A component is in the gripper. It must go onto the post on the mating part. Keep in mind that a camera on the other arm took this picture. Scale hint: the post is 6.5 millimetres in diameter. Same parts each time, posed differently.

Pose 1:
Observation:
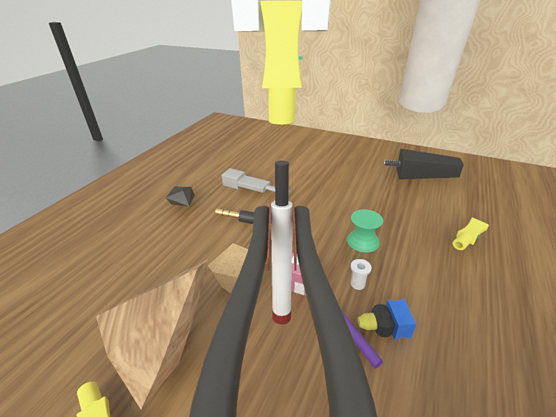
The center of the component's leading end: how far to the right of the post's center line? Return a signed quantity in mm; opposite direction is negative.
0.0
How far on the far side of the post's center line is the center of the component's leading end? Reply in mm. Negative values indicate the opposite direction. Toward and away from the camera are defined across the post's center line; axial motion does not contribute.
0.0
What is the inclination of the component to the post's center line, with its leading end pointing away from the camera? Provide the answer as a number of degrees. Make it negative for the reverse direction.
0
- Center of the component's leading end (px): (281, 121)
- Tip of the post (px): (281, 162)
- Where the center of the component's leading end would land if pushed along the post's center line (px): (281, 162)
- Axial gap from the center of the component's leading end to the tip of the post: 18.8 mm

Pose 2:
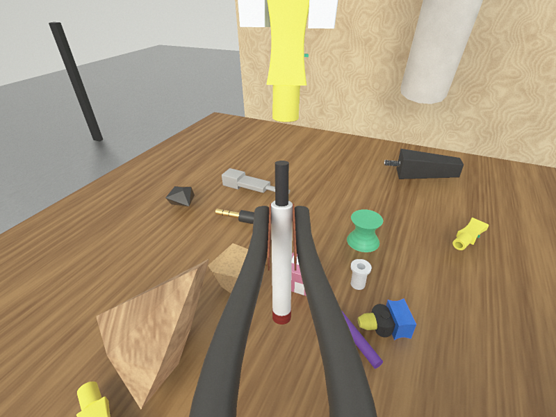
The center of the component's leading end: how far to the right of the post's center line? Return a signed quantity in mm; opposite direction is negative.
+1.6
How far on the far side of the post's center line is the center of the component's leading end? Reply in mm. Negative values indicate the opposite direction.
+0.5
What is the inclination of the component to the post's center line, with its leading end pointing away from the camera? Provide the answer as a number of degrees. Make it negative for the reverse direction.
+3
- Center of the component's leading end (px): (285, 118)
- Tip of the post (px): (281, 162)
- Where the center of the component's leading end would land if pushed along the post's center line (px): (285, 162)
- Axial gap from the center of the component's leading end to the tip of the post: 19.9 mm

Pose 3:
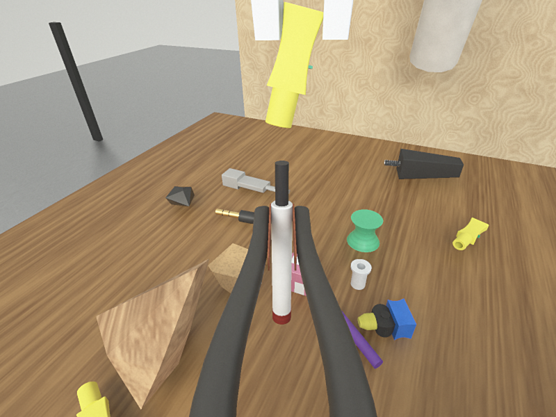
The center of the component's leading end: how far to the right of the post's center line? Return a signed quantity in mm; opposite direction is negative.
-1.6
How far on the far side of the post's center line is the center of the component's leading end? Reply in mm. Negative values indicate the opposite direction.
-2.7
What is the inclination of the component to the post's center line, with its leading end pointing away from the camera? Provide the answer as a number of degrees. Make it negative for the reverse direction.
-7
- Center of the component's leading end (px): (278, 125)
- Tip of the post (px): (281, 162)
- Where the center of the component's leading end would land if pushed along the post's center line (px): (278, 164)
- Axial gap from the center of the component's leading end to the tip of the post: 17.9 mm

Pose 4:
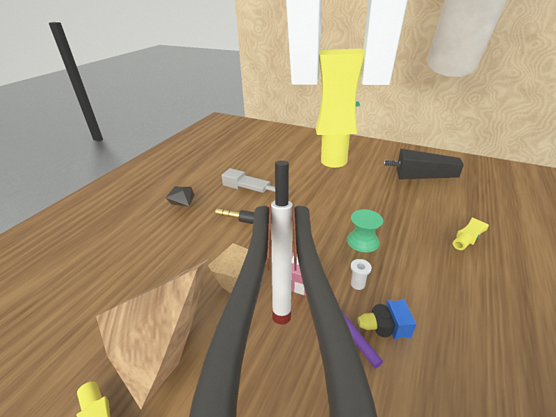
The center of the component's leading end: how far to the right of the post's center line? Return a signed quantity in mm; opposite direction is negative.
+23.2
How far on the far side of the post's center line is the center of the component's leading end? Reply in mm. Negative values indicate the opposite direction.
-4.3
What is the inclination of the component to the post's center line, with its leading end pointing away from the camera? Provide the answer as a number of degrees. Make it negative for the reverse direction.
+10
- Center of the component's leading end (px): (334, 161)
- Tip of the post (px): (281, 162)
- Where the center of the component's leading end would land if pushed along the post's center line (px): (333, 167)
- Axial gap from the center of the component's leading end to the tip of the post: 2.8 mm

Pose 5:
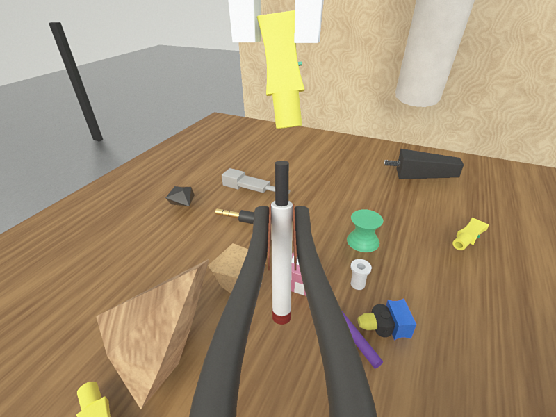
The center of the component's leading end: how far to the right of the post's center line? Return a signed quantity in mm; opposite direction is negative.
+3.2
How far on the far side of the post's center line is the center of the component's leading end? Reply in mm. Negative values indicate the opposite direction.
-0.5
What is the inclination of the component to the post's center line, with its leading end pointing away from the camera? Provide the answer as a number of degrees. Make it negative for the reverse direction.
-15
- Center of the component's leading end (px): (289, 127)
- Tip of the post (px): (281, 162)
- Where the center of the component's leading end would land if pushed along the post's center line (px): (288, 163)
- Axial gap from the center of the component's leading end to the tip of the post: 16.5 mm

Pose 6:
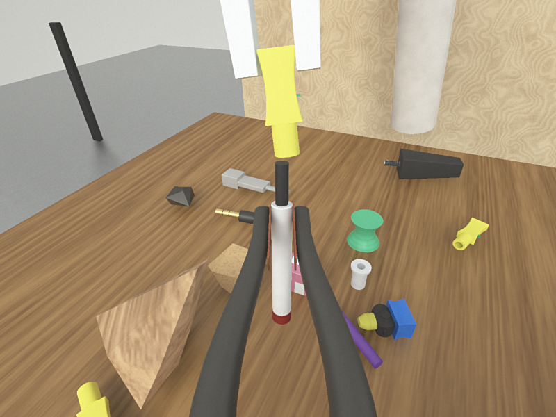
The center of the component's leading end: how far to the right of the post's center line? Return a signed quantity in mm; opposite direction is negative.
+2.5
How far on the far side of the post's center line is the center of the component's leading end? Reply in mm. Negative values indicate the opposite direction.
+0.5
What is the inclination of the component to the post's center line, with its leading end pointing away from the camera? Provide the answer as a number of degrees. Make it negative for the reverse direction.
-6
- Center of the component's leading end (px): (287, 155)
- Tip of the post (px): (281, 162)
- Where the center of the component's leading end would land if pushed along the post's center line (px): (287, 162)
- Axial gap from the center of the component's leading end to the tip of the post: 3.6 mm

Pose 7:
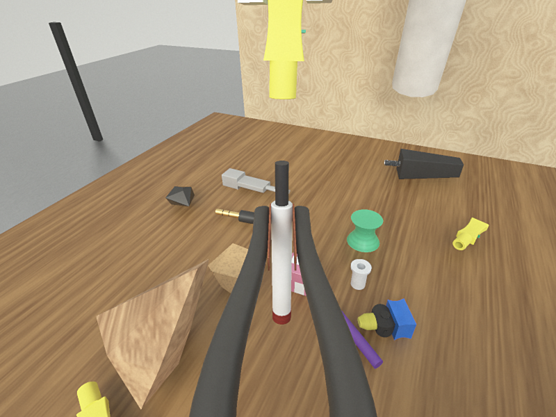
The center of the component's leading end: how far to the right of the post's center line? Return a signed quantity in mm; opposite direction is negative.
+0.3
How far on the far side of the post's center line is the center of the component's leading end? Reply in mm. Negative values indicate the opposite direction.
+1.2
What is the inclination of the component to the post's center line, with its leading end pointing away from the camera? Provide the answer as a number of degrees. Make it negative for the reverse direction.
-3
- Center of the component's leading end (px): (282, 98)
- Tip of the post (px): (281, 162)
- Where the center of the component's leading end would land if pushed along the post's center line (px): (282, 162)
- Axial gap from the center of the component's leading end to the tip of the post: 28.5 mm

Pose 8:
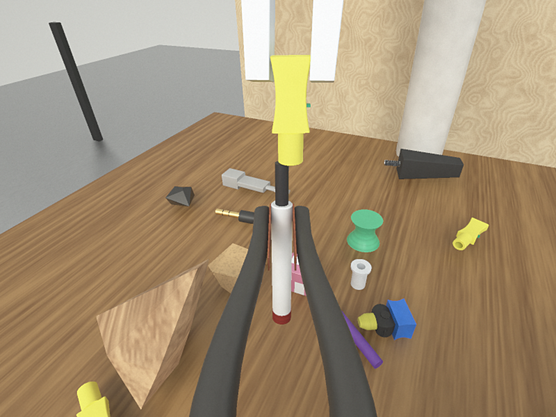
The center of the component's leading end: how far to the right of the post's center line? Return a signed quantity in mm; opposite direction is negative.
+4.0
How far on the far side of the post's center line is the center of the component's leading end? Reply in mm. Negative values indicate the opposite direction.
+1.0
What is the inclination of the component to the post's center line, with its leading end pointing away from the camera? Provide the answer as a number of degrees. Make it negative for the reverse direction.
+3
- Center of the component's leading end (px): (290, 161)
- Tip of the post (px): (281, 162)
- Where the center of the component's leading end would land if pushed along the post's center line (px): (290, 162)
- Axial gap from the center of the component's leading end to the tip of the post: 0.4 mm
